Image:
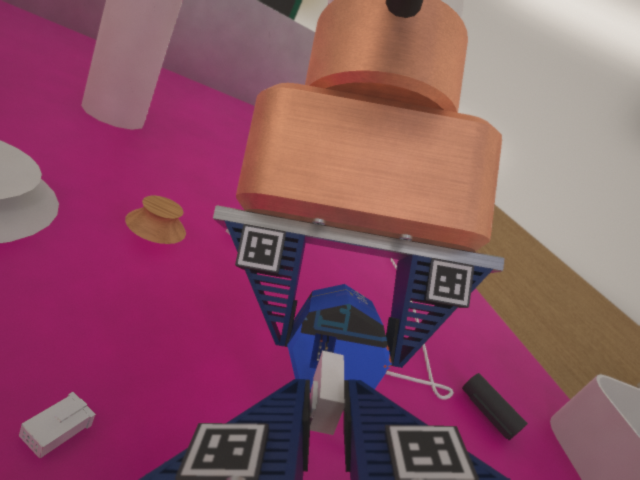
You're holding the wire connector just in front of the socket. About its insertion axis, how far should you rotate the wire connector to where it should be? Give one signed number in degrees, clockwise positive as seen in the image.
-4.6°
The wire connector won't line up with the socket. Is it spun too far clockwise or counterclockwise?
It's spun 4.6° too far clockwise.
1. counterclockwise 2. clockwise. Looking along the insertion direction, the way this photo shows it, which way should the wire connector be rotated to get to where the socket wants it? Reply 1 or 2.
1
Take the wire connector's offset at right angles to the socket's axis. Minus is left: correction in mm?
-2.0 mm
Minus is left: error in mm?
2.0 mm
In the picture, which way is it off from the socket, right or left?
right
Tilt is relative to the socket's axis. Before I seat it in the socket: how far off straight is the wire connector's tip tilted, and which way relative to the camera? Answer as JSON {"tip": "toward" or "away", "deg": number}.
{"tip": "toward", "deg": 22.0}
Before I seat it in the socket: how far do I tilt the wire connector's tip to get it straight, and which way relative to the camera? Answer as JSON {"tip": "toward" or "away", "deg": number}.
{"tip": "away", "deg": 22.0}
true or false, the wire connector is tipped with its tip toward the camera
true
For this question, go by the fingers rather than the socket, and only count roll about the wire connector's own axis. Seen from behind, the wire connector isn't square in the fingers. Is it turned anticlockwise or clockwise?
clockwise
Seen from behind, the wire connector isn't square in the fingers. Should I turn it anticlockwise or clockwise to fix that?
anticlockwise
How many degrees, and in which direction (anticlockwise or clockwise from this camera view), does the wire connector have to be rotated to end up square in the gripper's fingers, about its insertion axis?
14.5°, anticlockwise
